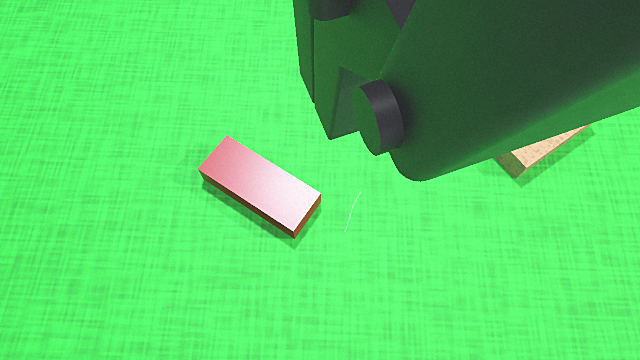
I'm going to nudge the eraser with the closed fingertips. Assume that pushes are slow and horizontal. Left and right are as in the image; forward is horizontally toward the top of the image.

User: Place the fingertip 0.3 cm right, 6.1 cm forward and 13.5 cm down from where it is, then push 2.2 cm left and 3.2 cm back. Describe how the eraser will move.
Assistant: It slides, and turns clockwise by about 35° (seen from above).
